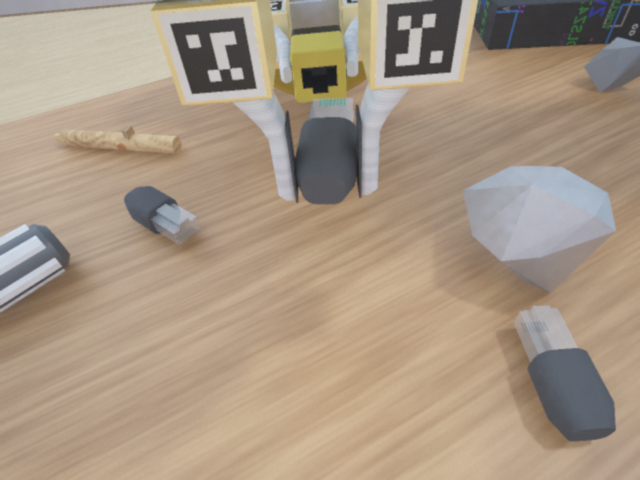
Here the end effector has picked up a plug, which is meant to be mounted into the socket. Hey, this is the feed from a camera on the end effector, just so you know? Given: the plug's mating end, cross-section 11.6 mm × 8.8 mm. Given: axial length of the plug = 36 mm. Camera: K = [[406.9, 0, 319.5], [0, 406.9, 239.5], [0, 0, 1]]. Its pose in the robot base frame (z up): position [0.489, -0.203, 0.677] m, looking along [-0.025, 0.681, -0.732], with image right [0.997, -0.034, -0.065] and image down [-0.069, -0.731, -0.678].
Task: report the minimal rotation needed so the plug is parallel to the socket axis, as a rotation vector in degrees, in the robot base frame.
[-3, 0, 7]

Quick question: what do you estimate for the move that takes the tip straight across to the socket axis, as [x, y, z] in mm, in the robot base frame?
[-3.4, -0.1, -2.2]

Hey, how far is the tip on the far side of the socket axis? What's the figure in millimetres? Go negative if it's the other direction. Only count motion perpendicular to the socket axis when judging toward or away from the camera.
-2.1

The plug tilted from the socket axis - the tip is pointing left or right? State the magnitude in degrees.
right, 7°

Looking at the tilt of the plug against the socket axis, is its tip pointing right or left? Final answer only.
right

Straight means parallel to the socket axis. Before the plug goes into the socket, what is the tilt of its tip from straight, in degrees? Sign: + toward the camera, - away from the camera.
+3°

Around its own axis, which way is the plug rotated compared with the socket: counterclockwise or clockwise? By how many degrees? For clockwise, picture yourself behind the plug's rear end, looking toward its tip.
0°

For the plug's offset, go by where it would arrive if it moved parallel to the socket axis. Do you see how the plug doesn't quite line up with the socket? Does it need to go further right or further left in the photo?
It needs to go further left.

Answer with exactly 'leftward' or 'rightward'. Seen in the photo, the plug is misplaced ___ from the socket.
rightward

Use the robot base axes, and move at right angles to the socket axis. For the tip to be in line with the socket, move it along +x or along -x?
-x

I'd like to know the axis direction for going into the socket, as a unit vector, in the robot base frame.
[0.00, 1.00, -0.02]
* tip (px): (333, 108)
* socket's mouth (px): (319, 77)
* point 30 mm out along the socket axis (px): (322, 121)
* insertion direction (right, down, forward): [-0.03, -0.72, 0.70]
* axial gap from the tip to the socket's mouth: 26.6 mm
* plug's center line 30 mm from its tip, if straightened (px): (340, 168)
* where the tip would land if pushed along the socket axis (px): (329, 70)
